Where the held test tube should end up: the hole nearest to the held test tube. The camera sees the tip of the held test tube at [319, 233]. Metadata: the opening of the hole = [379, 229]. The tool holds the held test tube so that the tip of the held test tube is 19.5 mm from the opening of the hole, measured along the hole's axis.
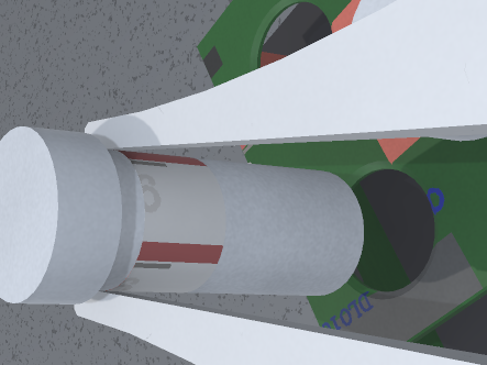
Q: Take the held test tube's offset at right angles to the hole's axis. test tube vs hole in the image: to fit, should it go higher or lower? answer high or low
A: high
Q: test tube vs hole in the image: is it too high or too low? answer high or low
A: low
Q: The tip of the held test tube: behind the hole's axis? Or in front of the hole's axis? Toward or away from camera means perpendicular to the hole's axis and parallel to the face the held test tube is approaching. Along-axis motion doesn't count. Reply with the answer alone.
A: In front
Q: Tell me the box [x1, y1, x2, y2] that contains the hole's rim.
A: [333, 168, 431, 291]
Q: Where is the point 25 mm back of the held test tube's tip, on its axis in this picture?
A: [214, 226]
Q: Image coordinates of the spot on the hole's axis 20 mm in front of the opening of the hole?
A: [304, 224]
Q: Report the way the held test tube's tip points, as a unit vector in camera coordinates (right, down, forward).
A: [0.90, 0.08, 0.43]
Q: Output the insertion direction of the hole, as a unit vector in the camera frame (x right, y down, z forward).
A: [0.90, 0.08, 0.43]
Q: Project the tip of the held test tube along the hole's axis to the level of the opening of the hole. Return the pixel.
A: [393, 237]
